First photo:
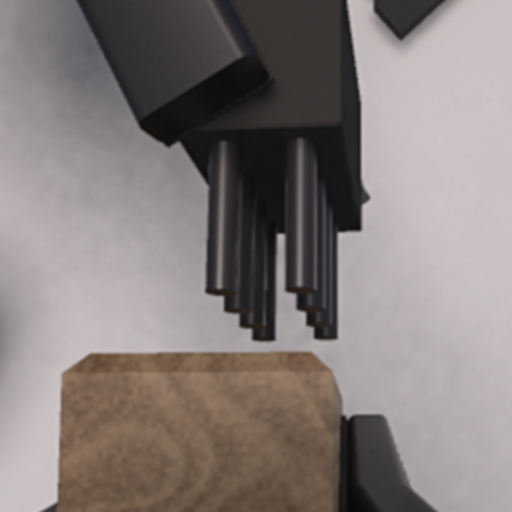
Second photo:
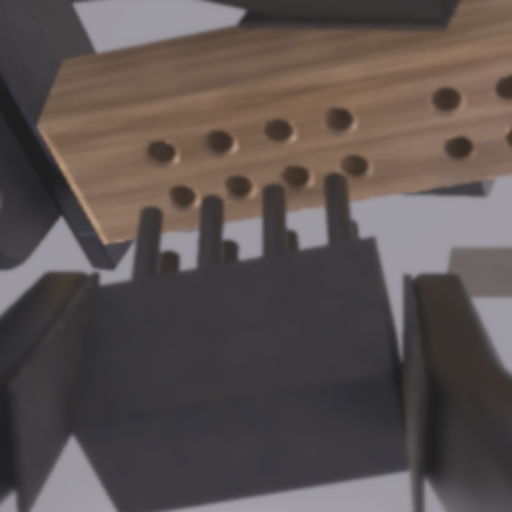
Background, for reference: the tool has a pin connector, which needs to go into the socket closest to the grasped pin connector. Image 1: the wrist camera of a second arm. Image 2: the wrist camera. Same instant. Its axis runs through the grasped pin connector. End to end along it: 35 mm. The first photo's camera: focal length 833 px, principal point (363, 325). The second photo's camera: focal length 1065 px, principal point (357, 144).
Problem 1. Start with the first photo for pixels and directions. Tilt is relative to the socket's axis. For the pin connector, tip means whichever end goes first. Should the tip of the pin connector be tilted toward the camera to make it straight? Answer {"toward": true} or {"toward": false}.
{"toward": false}
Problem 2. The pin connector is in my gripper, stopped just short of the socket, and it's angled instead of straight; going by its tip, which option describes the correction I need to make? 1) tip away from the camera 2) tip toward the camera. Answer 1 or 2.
1
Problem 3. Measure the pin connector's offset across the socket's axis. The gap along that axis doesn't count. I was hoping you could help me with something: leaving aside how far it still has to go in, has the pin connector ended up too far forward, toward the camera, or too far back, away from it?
forward
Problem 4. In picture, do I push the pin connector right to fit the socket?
No
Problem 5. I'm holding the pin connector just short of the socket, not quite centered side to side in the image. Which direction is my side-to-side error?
Rightward.
